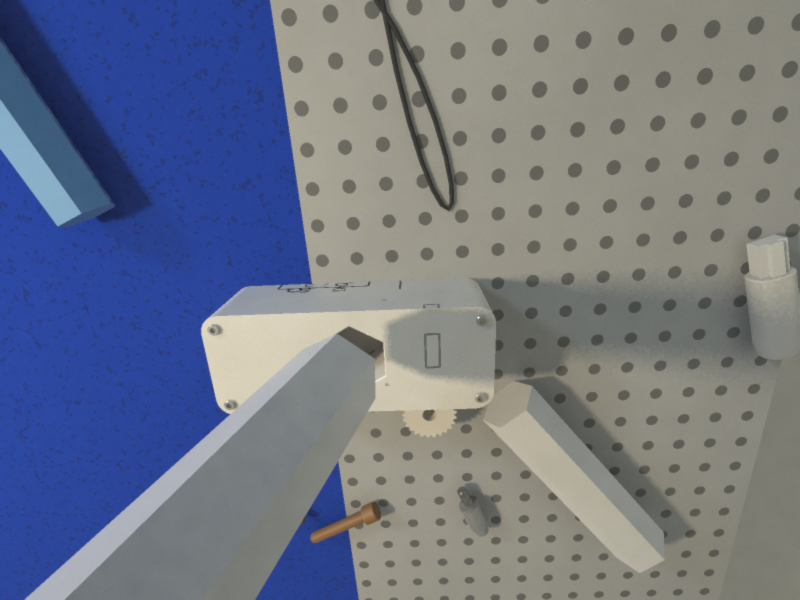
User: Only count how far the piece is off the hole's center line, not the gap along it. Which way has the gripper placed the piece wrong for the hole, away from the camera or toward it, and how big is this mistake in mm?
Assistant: Toward the camera, 9.5 mm.

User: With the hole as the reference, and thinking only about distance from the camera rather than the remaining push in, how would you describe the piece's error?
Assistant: Closer to the camera than the target

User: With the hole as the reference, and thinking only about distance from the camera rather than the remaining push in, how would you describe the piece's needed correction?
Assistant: Further from the camera

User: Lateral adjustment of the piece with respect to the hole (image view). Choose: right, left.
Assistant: Right

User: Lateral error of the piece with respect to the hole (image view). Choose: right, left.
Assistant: Left

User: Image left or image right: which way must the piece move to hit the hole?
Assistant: Image right

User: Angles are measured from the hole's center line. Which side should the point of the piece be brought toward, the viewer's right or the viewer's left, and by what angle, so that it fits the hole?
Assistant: The viewer's left, 14°

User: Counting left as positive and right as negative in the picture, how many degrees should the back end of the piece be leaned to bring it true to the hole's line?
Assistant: -14°

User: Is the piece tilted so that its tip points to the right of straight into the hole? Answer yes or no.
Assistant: yes

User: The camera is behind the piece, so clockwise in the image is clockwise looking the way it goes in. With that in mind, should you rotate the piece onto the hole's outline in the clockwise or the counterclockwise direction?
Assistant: Rotate it in the counterclockwise direction.

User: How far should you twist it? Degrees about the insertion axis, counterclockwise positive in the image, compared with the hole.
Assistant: +3
